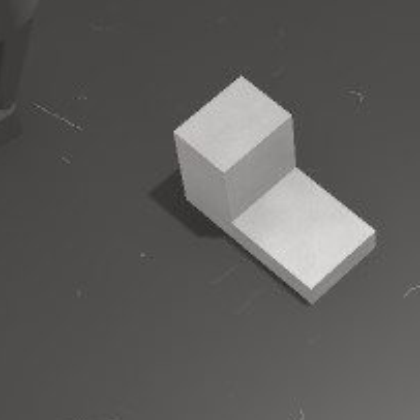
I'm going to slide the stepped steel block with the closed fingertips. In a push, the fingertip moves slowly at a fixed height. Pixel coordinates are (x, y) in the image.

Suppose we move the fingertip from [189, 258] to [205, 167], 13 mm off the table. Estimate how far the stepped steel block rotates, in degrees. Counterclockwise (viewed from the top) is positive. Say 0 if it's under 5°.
-41
